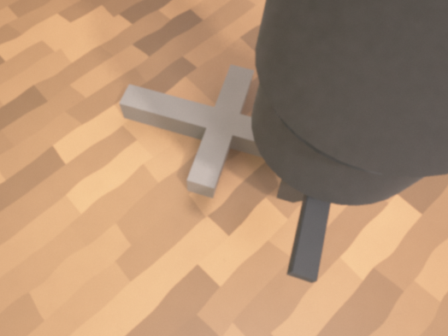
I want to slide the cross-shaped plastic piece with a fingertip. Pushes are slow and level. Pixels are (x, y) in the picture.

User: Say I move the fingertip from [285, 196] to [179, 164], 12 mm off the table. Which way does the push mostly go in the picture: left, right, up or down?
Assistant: left

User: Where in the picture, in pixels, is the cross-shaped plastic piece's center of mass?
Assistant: [222, 127]

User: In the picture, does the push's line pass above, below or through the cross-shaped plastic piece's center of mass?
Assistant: Below it

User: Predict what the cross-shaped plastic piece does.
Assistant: It slides, and turns clockwise by about 25° (seen from above).
